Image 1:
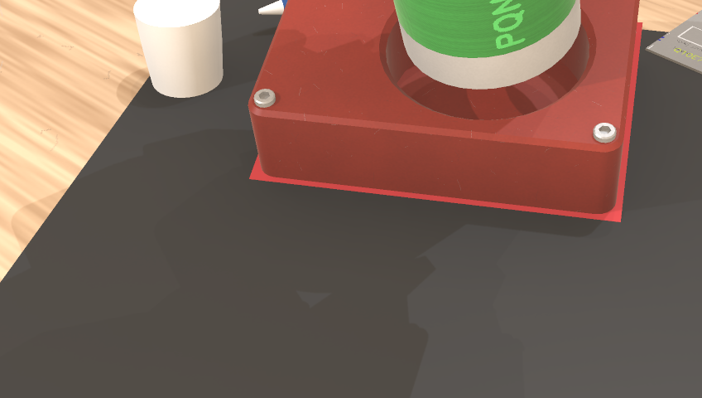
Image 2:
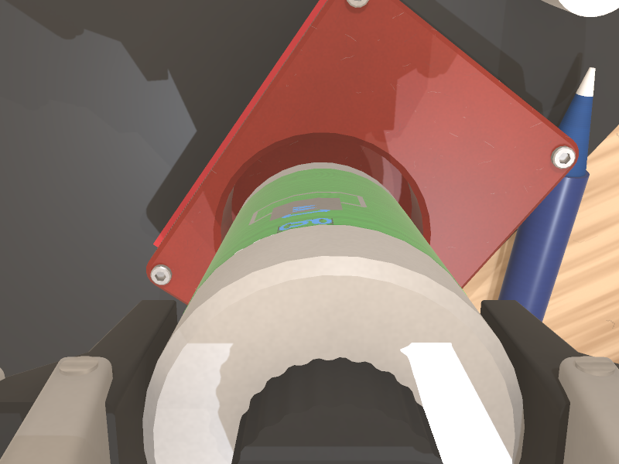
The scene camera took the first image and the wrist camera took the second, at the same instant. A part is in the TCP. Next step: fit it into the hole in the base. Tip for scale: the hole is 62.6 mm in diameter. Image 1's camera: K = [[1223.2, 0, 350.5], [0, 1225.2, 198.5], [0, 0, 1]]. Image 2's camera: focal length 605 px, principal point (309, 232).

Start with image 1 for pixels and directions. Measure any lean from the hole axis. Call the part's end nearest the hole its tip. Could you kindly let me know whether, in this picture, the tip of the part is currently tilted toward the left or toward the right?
The tip is tilted toward the right.

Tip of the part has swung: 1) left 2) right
2

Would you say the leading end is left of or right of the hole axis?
Right

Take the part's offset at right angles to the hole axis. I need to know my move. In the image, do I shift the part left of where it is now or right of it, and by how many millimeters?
Left of it, 1.5 mm

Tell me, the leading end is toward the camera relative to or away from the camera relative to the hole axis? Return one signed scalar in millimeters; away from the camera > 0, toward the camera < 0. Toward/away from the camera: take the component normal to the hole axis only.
0.4

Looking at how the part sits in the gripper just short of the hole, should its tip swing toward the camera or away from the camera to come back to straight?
Its tip should swing 2.4° toward the camera.

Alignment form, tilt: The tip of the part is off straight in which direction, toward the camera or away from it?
The tip is off straight by 2.4° away from the camera.

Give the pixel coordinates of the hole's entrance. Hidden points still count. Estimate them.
(486, 42)

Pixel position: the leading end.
(491, 28)

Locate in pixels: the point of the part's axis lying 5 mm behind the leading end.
(489, 16)

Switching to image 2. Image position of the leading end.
(320, 251)

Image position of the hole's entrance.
(321, 240)

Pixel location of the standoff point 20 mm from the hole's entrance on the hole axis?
(322, 266)

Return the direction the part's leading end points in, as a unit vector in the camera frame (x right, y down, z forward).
[0.00, -0.24, 0.97]

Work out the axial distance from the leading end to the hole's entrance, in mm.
5.4

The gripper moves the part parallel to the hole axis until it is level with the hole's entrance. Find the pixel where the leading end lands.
(320, 244)

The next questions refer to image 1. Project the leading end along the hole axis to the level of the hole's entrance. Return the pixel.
(491, 41)

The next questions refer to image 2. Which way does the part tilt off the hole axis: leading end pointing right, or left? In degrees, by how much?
1.0° left
